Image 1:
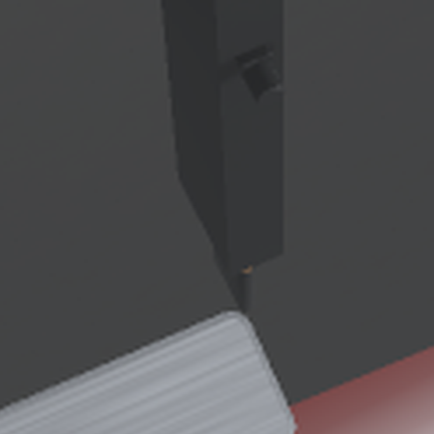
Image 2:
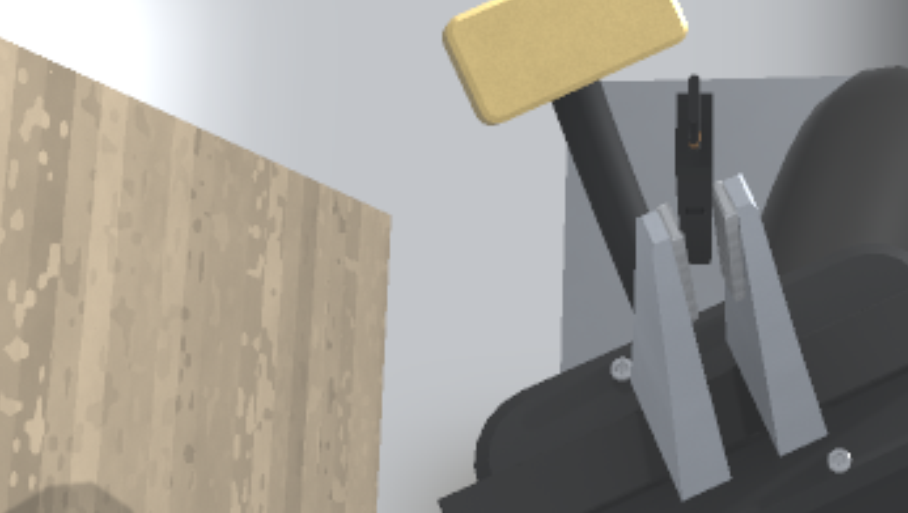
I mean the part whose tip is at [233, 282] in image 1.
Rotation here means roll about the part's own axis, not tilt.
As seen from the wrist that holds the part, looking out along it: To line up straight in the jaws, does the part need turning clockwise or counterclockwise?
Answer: clockwise
